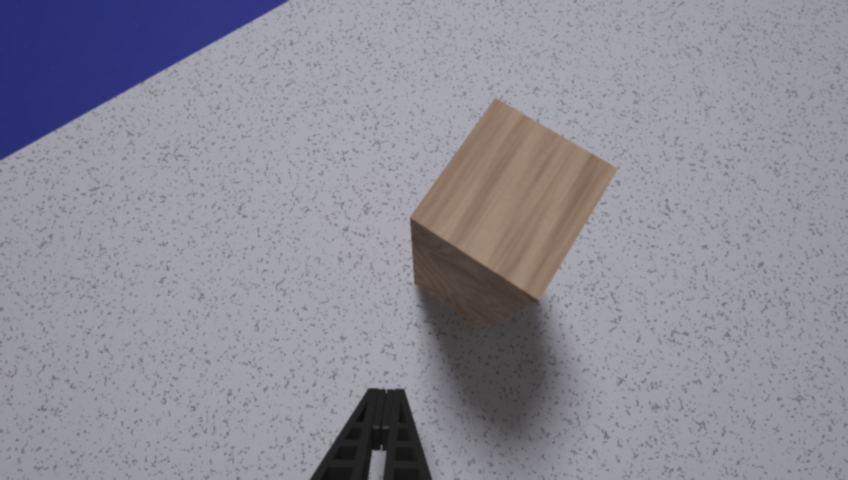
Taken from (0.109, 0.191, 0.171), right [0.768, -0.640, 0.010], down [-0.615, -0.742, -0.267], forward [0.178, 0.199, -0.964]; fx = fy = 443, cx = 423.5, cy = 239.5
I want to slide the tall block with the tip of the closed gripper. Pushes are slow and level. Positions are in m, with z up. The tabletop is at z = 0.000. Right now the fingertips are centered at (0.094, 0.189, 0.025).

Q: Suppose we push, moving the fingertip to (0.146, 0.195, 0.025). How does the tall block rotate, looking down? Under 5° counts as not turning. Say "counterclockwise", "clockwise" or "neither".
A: counterclockwise

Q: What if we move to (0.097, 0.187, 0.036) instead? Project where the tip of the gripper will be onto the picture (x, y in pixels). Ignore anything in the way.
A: (396, 400)

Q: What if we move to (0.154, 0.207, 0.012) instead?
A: (484, 245)

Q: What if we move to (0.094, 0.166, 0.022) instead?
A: (433, 458)

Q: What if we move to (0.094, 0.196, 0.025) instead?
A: (373, 382)
